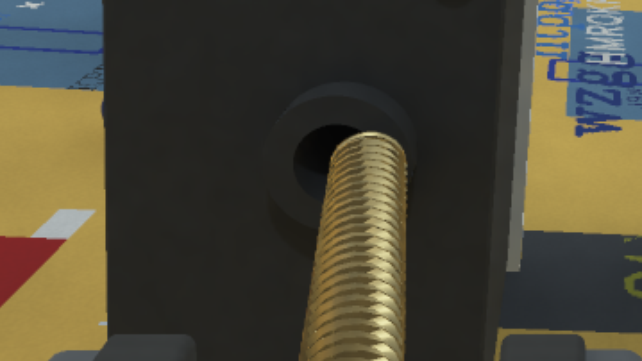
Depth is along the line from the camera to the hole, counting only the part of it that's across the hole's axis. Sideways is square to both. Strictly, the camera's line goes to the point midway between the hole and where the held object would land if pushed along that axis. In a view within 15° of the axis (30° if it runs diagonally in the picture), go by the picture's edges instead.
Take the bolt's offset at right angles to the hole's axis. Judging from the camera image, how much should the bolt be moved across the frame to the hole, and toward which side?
2.9 mm toward the left
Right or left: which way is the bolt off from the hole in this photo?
It's off to the right.
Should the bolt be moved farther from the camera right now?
Yes
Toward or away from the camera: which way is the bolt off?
Toward the camera
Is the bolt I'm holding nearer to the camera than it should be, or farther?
It's nearer than it should be.
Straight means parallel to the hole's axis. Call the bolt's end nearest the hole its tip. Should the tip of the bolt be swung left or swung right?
It should be swung right.
